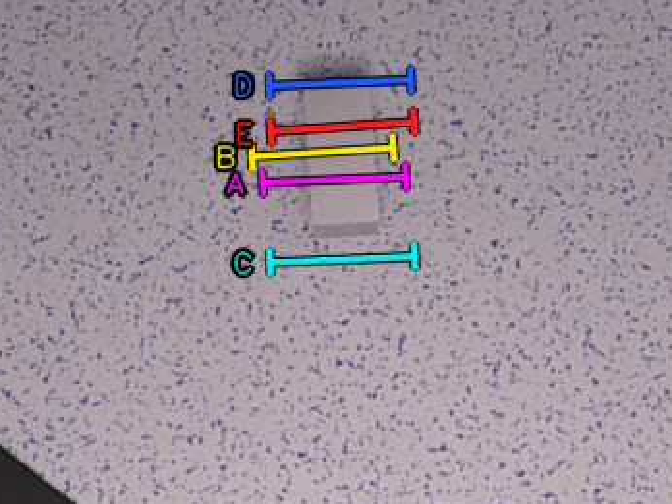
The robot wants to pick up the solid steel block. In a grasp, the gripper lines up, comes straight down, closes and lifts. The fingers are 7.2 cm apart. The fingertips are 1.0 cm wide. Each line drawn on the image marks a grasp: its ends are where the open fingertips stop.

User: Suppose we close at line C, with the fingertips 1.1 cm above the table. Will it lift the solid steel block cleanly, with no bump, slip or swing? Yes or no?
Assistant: No
